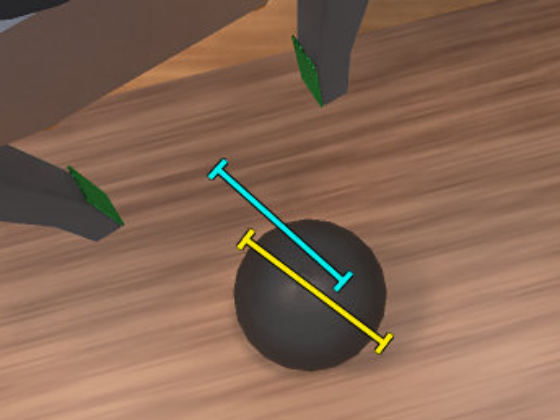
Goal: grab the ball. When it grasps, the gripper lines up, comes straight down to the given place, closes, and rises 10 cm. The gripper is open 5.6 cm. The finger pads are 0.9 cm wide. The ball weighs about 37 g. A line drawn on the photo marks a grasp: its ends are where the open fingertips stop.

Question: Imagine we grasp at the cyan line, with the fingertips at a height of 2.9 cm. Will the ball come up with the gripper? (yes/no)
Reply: no
